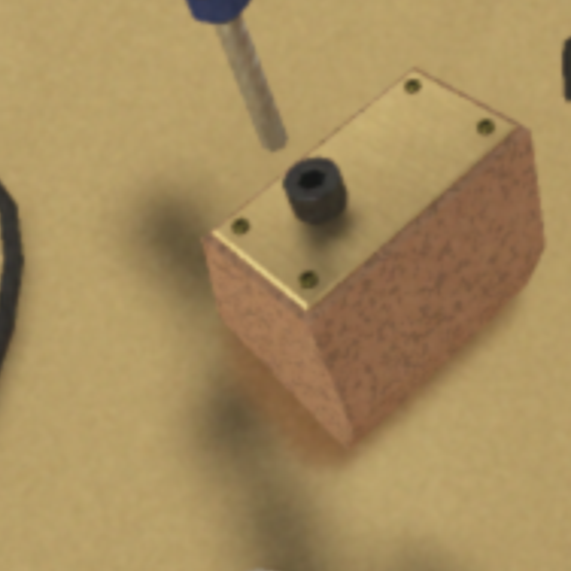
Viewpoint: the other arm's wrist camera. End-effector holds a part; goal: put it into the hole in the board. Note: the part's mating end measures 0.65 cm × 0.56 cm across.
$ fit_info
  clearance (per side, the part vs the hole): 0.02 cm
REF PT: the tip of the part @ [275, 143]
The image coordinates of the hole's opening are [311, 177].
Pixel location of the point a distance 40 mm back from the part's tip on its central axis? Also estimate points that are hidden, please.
[224, 10]
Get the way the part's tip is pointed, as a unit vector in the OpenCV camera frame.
[0.26, 0.65, 0.71]
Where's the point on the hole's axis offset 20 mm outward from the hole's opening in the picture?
[289, 117]
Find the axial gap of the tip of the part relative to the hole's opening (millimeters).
10 mm
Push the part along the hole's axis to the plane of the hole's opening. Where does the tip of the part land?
[287, 174]
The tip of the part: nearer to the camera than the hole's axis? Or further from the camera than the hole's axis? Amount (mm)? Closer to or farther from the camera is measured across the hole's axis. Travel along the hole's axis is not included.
Further, 4 mm
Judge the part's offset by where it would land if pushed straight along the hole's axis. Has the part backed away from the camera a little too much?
Yes
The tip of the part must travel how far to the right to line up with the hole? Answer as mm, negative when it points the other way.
5
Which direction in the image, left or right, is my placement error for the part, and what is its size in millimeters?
Left, 5 mm
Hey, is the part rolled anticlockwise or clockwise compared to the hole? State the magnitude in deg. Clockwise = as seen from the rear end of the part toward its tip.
Hard to tell from this view: somewhere between 18° clockwise and 20° anticlockwise. A closer look or another angle would help.
